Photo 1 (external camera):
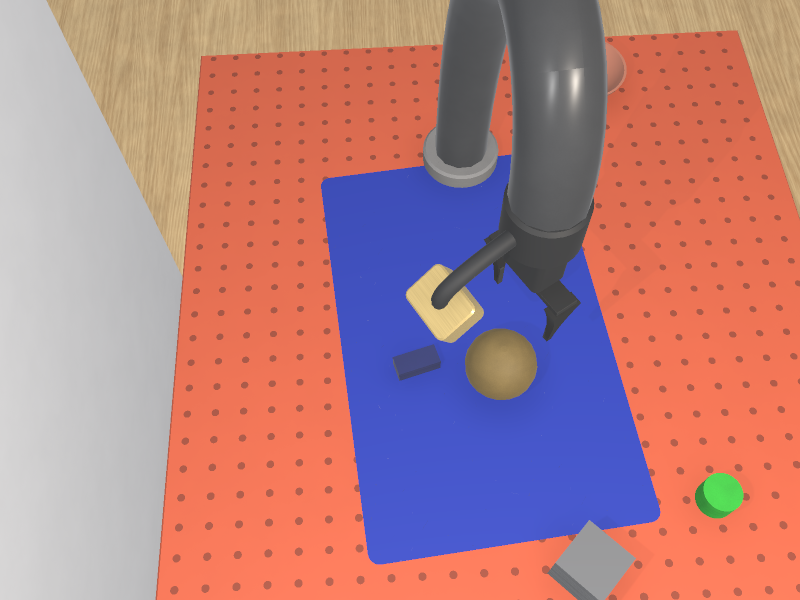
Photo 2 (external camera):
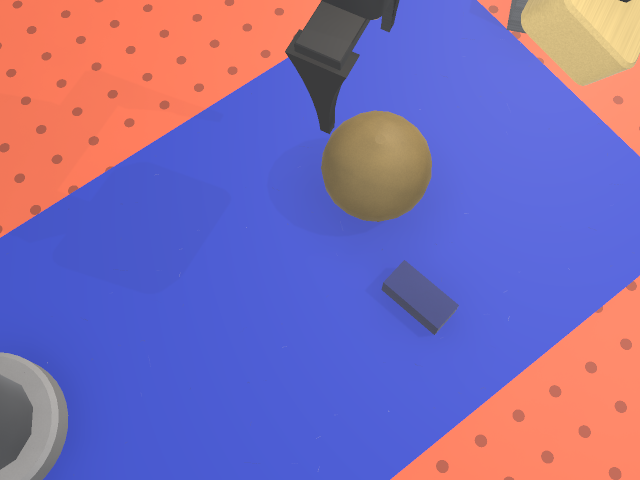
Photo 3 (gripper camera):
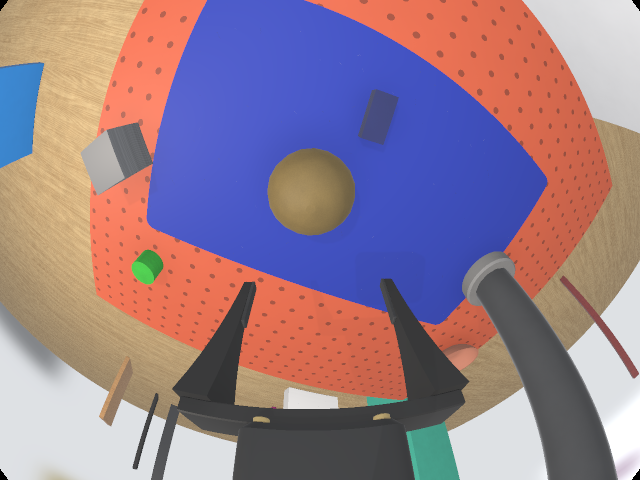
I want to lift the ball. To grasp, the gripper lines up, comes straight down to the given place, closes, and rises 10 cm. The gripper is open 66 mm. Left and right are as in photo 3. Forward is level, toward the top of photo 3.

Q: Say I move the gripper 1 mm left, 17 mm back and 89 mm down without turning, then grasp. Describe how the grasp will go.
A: A finger catches its edge, and pushes it aside.
